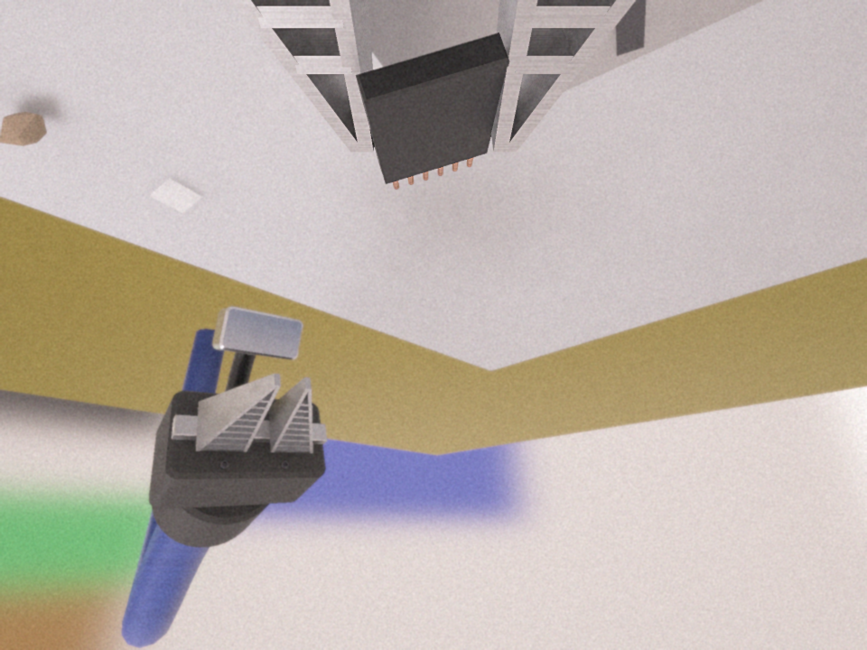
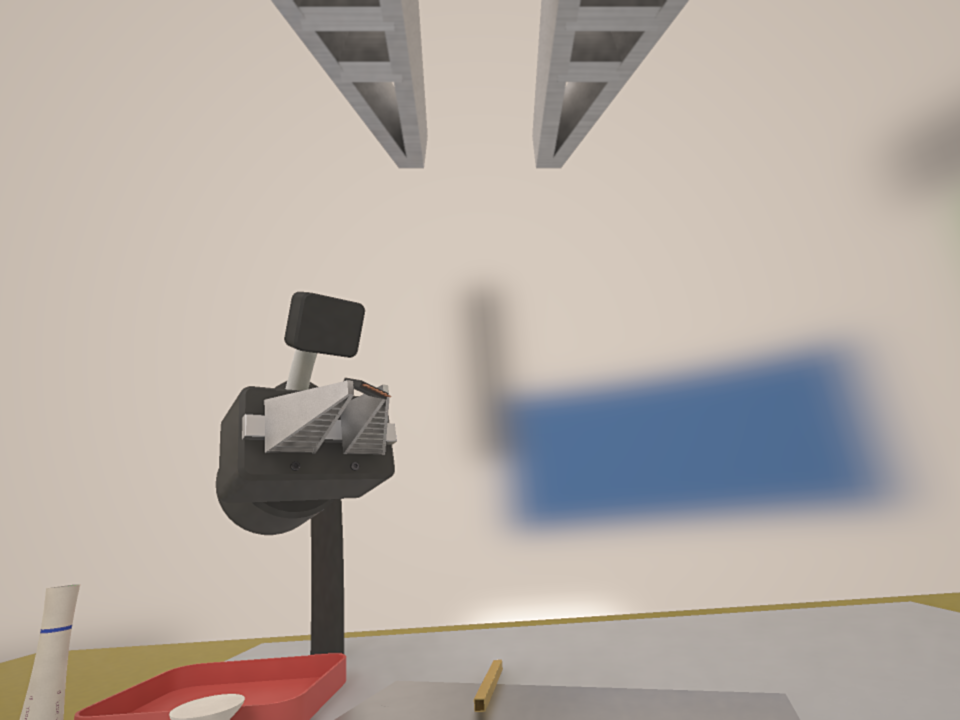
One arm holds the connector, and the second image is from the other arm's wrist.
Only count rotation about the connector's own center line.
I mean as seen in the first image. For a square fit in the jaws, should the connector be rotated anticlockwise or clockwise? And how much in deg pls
Clockwise, 18°
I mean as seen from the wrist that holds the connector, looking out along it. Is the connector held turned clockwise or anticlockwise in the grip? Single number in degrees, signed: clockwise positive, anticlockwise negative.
-18
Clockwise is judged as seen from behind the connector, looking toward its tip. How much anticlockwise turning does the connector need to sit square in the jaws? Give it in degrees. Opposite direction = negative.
-18
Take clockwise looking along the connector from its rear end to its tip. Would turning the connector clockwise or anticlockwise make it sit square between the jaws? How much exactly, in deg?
Clockwise, 18°
